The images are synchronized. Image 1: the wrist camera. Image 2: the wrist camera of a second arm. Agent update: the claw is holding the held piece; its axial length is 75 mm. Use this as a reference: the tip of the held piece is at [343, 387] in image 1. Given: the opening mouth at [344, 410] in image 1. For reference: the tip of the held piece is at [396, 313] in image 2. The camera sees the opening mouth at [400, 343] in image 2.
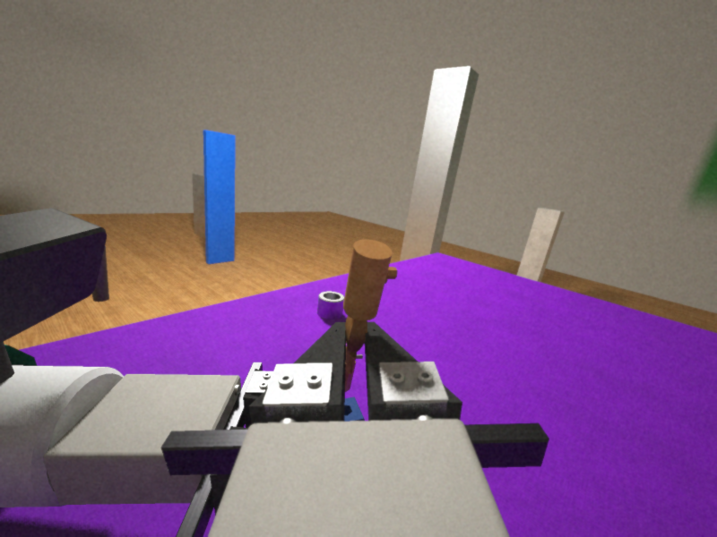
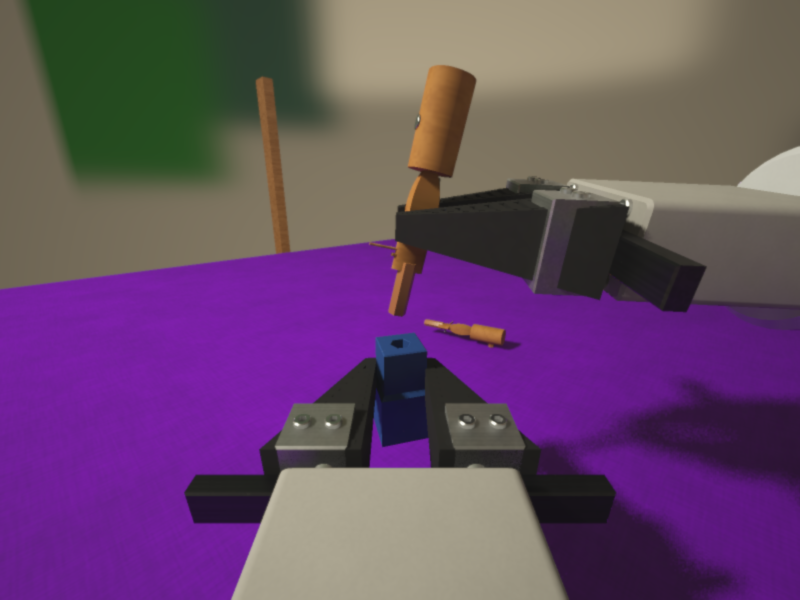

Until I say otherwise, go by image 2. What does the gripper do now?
Tilt the held piece's rear end 13 degrees left and 7 degrees closer to the camera, pivoting on its tip. Turn it 5 degrees counterclockwise, as seen from its rear end. Move the held piece 1.4 mm right and 0.9 mm farther from the camera. Then slide it straight in.

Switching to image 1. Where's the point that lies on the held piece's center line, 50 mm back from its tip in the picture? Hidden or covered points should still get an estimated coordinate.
[361, 304]

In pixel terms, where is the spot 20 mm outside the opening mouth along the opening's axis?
[345, 375]

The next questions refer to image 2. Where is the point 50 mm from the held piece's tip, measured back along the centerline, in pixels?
[431, 165]

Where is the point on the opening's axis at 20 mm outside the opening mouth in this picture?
[400, 292]

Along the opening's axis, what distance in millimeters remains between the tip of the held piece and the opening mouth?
12.4 mm

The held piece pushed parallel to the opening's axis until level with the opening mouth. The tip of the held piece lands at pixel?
[396, 344]

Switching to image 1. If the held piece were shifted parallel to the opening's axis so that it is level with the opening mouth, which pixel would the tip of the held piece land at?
[343, 407]

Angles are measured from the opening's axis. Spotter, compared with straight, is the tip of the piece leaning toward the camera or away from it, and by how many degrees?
Away from the camera, 12°

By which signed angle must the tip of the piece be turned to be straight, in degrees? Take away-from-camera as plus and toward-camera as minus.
-12°
